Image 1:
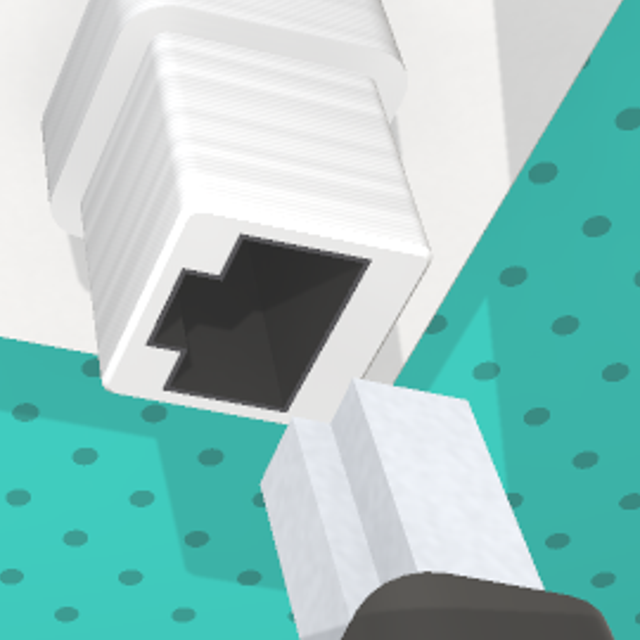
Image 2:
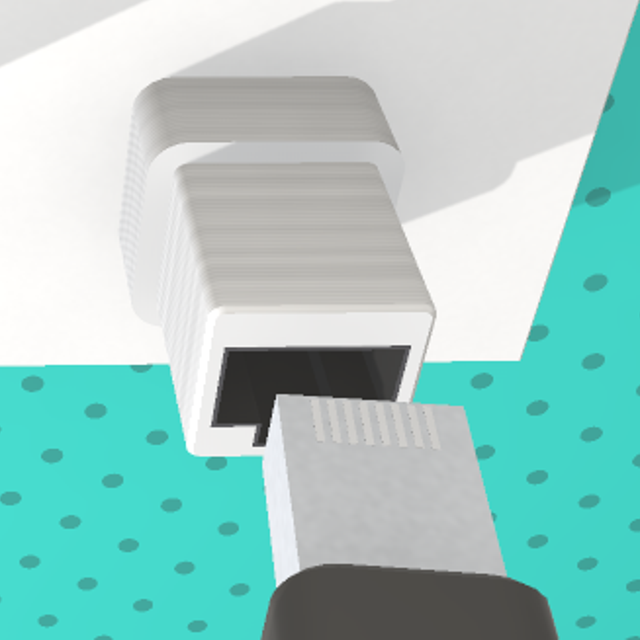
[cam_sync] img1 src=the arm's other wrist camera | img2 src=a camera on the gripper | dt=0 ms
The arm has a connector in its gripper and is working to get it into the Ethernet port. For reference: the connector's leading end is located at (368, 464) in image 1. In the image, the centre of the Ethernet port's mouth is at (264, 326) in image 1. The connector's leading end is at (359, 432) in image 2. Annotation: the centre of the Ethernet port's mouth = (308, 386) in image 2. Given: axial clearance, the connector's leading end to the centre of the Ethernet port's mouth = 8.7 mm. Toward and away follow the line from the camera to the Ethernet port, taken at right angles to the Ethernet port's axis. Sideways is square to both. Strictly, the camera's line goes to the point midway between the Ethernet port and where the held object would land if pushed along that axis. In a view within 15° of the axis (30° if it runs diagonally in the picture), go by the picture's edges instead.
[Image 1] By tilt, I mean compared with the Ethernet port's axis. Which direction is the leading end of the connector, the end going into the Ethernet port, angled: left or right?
left

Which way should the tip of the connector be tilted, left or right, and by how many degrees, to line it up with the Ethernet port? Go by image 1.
Right, 3 degrees
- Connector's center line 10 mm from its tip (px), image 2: (383, 560)
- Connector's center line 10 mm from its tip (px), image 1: (414, 605)

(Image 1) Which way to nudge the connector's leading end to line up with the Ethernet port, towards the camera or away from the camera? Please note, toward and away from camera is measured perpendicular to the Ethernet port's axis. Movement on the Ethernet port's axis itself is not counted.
Towards

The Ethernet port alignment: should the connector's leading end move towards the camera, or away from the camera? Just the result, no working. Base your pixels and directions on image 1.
Towards

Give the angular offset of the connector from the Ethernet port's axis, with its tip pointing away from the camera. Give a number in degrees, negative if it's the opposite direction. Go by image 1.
+5
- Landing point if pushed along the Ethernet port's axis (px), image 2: (328, 336)

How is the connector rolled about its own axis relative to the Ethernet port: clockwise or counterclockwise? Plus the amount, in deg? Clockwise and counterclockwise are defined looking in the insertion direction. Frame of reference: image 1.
0 degrees
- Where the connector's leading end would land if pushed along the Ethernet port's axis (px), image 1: (338, 348)

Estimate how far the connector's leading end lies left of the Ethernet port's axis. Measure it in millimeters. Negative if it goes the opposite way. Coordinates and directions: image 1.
-4
